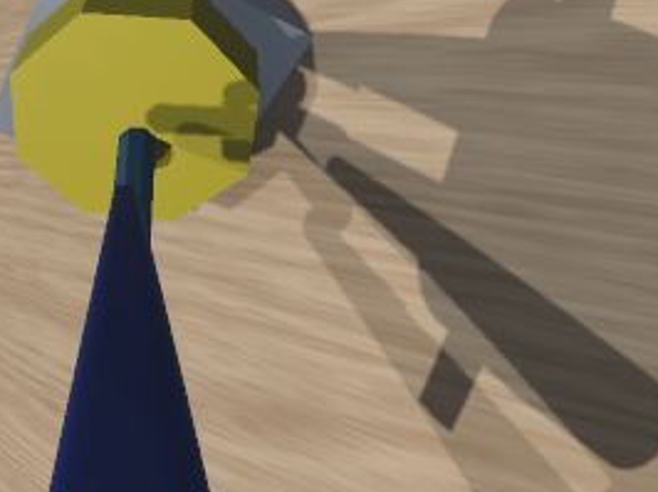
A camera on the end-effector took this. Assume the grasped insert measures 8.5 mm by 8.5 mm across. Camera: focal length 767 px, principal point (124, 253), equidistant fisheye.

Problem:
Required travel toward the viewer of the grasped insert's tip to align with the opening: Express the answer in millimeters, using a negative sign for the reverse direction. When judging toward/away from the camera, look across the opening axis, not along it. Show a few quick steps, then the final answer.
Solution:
Tip at (137, 142), opening at (156, 154)
Gap along the axis ≈ 9.8 mm
Pushed straight in, it lands at (141, 119)
Its miss has a component of 32.7 px toward the viewer
Scale that way ≈ 3.28 px/mm
Offset = 32.7 / 3.28 = 10.0 mm
Answer: -10.0
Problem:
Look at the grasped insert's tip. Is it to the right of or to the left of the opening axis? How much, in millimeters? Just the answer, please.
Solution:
5.0 mm left
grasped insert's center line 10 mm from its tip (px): (135, 169)
